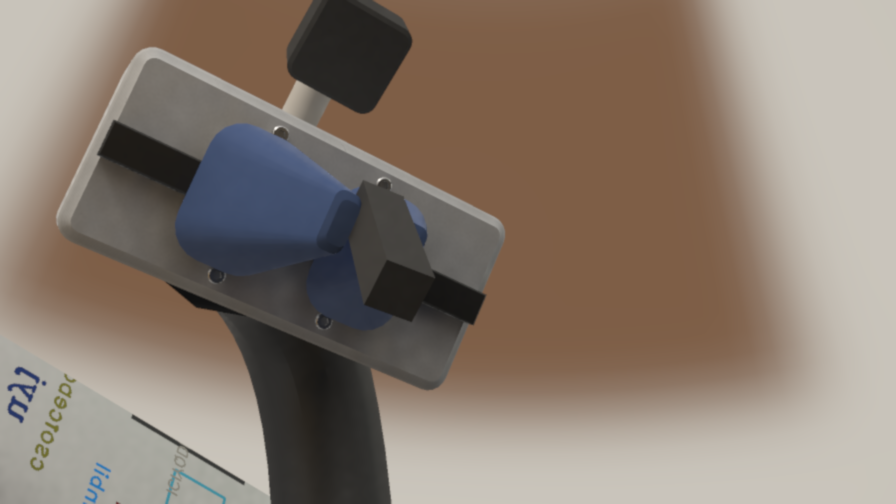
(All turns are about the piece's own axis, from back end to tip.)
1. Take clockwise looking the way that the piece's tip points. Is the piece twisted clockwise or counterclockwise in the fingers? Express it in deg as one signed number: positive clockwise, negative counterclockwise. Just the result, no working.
4
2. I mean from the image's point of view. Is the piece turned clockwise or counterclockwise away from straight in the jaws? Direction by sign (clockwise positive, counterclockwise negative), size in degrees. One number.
-4
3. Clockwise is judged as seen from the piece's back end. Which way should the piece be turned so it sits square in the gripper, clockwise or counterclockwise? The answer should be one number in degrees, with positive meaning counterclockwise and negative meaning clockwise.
4
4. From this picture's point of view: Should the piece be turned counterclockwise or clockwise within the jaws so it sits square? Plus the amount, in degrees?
Clockwise, 4°
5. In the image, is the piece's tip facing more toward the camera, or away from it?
Toward
